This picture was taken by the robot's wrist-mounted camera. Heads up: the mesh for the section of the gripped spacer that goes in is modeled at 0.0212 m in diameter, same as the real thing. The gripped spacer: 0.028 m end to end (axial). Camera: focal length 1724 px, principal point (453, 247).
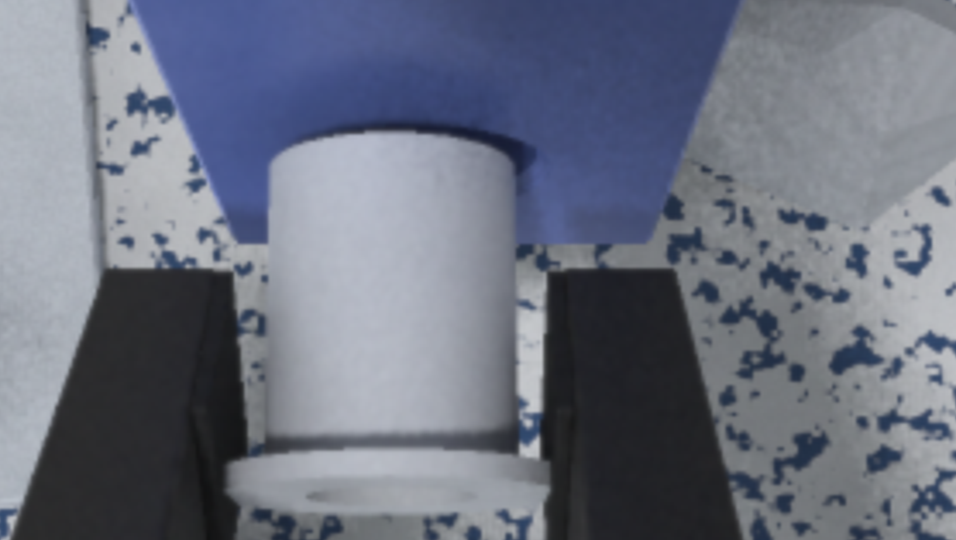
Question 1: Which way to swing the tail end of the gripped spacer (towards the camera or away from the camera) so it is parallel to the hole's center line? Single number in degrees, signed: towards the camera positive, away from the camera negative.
1

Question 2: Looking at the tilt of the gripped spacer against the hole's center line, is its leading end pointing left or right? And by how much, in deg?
0°

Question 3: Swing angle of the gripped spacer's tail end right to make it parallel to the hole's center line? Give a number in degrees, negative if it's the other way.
0

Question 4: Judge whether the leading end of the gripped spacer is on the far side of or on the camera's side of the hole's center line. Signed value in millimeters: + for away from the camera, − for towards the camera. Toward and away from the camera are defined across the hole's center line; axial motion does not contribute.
-8

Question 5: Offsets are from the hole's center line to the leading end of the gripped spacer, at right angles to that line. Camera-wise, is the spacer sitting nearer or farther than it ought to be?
nearer

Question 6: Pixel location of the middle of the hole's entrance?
(420, 170)

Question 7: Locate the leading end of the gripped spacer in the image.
(392, 171)

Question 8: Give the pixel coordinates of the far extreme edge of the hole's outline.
(419, 204)

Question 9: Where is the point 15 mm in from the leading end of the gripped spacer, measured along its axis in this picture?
(392, 340)

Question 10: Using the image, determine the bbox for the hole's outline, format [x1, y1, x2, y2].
[304, 130, 536, 204]

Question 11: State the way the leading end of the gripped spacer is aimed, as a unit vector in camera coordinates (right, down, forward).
[-0.01, -0.97, 0.25]

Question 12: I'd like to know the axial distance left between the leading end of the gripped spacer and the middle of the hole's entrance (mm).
3

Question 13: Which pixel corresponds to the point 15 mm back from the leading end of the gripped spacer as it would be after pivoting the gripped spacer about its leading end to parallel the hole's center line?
(390, 339)

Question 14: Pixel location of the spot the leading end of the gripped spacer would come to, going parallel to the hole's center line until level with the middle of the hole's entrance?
(392, 138)

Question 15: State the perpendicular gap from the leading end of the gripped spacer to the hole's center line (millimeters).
9
